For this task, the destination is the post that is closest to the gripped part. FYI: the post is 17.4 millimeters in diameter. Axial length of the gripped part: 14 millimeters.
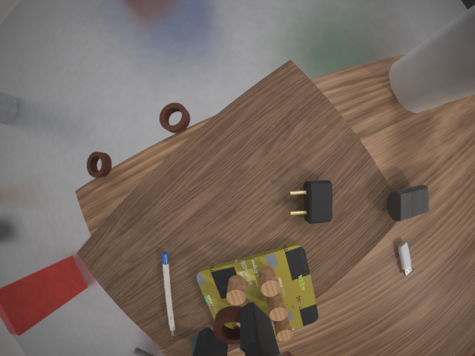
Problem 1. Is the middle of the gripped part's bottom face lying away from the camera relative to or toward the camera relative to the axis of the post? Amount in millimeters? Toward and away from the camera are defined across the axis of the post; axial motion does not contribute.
0 mm

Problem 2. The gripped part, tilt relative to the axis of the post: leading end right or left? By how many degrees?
1° left

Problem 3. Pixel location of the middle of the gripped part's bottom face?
(234, 320)

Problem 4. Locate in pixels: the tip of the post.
(236, 297)

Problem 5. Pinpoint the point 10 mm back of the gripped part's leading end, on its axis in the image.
(233, 328)

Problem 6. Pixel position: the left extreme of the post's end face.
(226, 296)

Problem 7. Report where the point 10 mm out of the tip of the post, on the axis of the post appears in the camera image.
(235, 303)

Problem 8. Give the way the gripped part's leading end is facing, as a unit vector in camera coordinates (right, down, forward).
[0.01, 0.00, 1.00]

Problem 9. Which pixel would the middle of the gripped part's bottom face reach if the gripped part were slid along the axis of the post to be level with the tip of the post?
(235, 297)

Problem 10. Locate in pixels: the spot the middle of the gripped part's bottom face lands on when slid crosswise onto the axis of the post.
(234, 320)

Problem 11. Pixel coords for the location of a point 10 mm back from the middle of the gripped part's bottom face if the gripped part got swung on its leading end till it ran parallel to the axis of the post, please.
(233, 328)
